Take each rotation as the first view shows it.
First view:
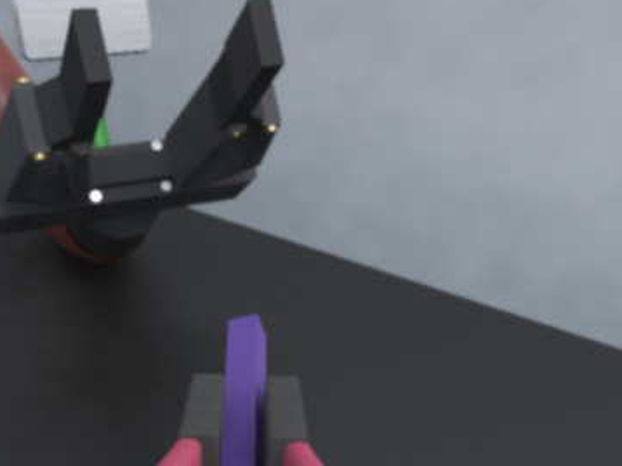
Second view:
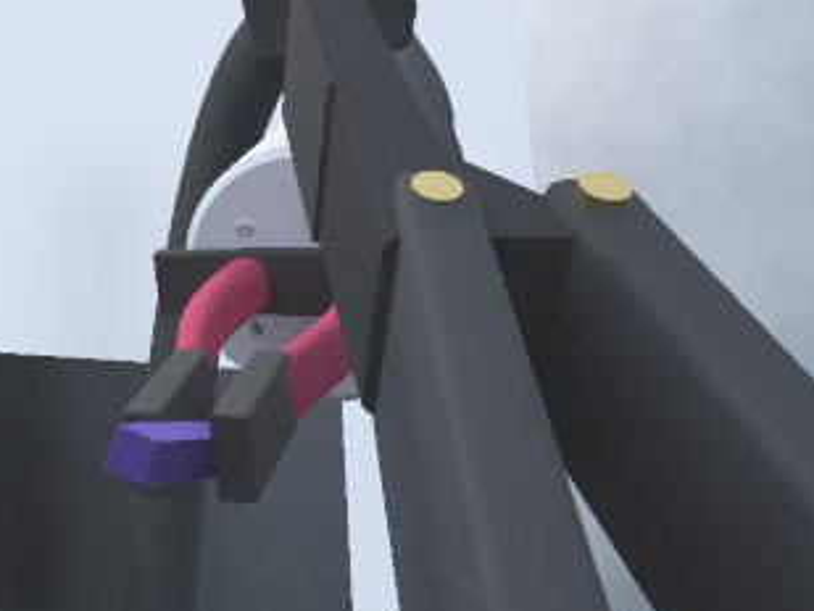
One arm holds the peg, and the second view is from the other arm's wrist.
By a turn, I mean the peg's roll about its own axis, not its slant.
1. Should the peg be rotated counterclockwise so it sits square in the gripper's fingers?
no
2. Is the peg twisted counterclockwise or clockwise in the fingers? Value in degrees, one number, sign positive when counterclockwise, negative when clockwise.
19
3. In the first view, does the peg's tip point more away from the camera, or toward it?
away
